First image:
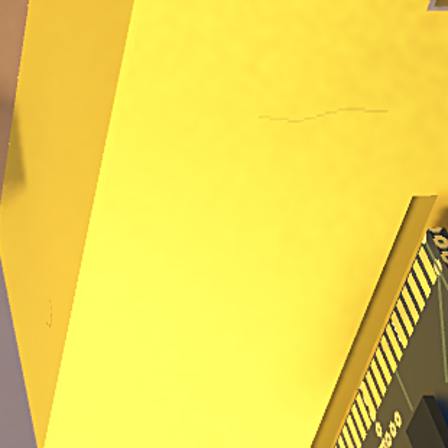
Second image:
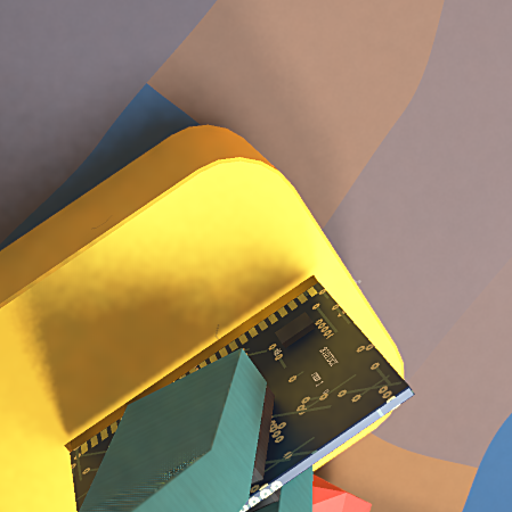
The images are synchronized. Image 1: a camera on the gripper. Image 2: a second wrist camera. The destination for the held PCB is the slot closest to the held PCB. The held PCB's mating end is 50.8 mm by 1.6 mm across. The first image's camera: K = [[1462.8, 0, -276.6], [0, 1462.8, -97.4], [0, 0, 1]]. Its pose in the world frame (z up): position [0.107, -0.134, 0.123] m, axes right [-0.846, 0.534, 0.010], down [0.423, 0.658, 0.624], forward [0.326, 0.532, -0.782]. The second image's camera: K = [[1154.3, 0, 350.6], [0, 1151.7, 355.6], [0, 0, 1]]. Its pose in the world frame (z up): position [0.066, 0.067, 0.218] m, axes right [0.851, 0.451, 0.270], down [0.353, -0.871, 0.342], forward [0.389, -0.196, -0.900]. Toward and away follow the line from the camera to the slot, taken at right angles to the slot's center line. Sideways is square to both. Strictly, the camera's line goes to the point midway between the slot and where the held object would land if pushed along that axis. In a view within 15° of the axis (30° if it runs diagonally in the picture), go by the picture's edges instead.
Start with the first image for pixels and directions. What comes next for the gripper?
It's lined up and straight, so guide it straight in.
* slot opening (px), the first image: [358, 356]
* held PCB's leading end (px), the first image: [367, 384]
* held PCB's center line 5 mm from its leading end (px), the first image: [384, 427]
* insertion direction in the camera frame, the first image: [-0.01, -0.62, 0.78]
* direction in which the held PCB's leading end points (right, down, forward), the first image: [-0.01, -0.62, 0.78]
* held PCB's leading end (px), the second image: [197, 370]
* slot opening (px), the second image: [193, 364]
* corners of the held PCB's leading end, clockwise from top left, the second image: [72, 450], [316, 283], [320, 290], [78, 457]
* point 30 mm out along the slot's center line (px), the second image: [222, 435]
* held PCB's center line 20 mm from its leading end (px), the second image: [217, 415]
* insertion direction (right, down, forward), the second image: [-0.27, -0.34, 0.90]
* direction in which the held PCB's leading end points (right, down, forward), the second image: [-0.27, -0.34, 0.90]
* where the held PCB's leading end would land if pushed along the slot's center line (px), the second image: [194, 363]
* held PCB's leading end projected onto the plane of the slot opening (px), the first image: [357, 358]
